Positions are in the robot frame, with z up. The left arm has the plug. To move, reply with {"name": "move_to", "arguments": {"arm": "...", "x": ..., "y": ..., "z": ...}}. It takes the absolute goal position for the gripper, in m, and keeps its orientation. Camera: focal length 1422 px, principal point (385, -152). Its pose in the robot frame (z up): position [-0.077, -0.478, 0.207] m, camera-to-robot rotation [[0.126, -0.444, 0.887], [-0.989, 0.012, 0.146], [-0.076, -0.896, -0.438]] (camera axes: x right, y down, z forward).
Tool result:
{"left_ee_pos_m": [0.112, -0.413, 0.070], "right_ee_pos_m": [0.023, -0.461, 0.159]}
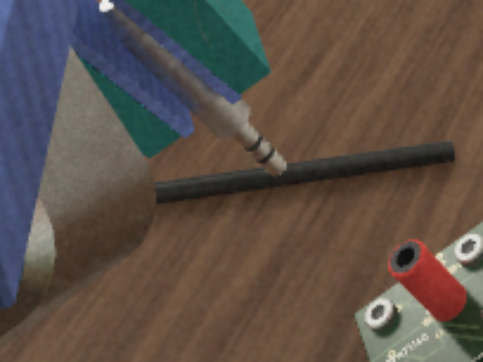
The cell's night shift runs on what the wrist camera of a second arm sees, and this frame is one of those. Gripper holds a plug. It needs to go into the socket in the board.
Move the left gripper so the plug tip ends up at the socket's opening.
{"name": "move_to", "arguments": {"arm": "left", "x": 0.116, "y": -0.433, "z": 0.047}}
